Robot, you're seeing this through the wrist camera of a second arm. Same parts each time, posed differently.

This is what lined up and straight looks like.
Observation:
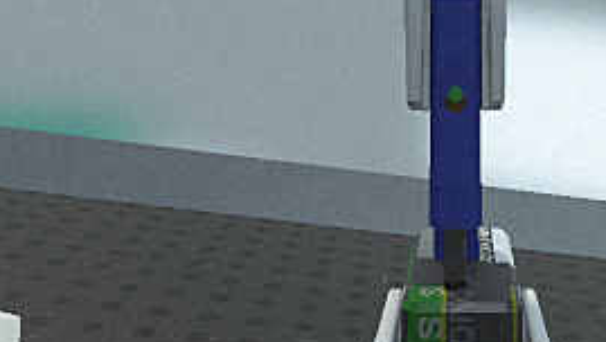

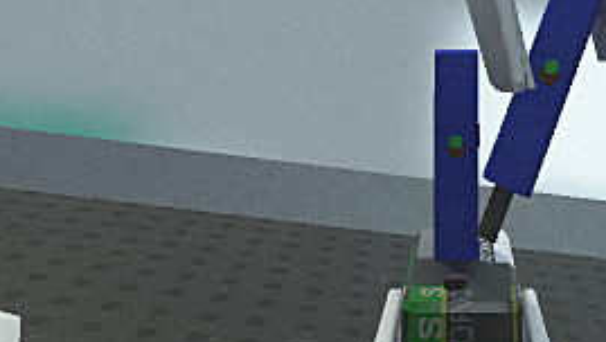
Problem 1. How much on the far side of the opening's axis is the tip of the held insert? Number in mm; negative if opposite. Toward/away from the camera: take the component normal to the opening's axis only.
1.1
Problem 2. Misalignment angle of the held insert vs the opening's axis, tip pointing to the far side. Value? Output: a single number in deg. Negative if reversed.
0
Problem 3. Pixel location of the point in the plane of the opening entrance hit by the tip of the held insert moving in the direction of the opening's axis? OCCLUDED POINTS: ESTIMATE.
(486, 282)

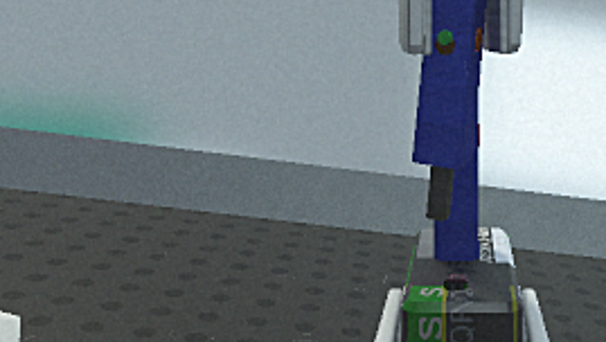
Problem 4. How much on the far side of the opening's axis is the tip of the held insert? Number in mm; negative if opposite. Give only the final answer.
2.2
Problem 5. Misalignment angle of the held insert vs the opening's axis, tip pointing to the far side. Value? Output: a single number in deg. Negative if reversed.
0
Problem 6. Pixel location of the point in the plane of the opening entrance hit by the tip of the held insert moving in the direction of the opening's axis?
(437, 280)

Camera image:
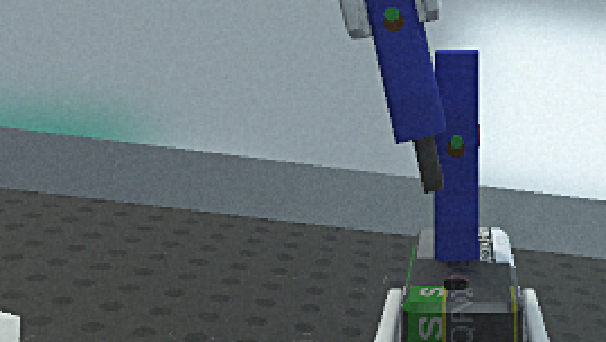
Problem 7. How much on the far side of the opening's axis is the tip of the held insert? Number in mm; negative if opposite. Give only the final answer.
2.2
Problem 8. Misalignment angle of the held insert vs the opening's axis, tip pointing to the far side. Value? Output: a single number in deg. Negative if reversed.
-1
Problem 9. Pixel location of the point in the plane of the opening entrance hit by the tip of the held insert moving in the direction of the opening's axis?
(433, 280)

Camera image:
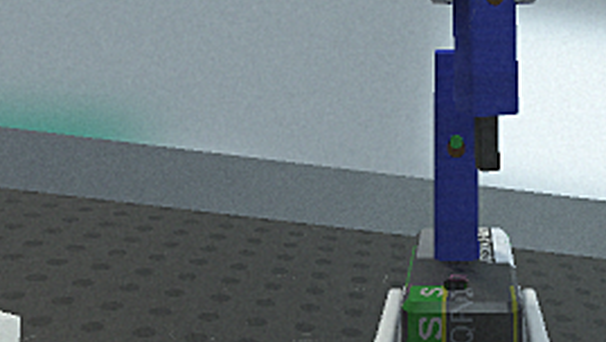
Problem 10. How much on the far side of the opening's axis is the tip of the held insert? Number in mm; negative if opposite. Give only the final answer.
-0.3
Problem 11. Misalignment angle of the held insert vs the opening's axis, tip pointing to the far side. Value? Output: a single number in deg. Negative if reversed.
0
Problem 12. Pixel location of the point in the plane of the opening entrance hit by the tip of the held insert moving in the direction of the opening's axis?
(487, 285)
